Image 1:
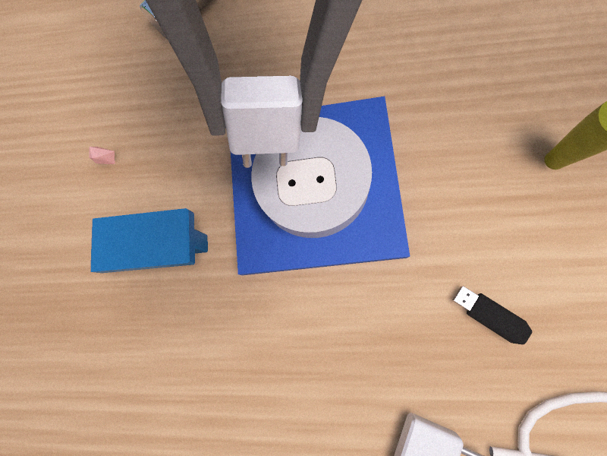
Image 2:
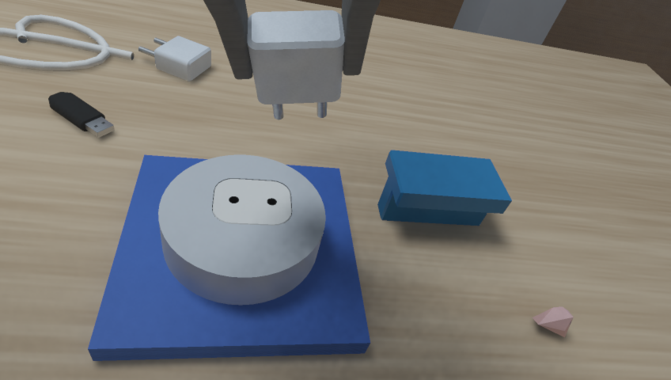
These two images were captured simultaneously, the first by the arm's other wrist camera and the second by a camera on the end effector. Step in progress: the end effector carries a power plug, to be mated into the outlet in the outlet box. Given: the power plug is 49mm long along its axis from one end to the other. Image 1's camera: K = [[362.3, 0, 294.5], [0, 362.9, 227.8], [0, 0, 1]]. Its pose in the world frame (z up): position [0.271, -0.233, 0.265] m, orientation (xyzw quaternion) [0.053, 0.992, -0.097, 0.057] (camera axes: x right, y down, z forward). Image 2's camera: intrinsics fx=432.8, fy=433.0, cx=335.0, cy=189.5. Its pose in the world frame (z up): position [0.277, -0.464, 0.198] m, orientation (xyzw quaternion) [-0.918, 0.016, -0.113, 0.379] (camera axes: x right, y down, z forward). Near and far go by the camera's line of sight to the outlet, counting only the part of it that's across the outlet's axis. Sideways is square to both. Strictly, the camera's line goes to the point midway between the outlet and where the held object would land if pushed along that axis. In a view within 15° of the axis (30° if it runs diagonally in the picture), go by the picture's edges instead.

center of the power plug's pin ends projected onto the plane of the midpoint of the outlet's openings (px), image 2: [286, 195]
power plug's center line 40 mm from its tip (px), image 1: [262, 106]
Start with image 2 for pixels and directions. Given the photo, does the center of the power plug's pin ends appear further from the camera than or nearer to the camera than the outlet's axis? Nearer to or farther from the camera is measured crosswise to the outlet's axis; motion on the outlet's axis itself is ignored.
further
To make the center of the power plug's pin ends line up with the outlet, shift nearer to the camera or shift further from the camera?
nearer
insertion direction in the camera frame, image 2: [-0.20, 0.70, 0.69]
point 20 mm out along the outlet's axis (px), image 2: [255, 172]
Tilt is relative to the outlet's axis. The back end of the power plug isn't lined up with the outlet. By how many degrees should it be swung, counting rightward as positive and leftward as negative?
+9°
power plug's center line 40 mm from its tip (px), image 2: [296, 47]
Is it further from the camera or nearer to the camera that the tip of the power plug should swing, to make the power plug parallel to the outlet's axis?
nearer
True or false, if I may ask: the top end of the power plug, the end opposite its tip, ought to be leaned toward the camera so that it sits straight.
False
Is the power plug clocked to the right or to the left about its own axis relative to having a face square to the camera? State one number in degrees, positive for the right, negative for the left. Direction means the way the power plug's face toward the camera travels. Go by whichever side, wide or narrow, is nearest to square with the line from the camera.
0
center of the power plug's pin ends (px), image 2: [300, 115]
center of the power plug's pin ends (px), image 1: [265, 164]
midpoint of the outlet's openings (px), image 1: [306, 181]
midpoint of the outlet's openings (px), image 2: [253, 200]
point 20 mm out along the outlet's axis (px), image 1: [302, 171]
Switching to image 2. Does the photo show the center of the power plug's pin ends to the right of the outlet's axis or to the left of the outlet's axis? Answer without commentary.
right
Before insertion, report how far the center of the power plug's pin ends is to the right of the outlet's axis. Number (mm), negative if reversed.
17
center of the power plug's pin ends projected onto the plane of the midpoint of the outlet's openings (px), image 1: [281, 191]
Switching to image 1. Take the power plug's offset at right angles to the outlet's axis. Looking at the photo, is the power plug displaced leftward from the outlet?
Yes
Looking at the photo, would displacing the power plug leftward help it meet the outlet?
No
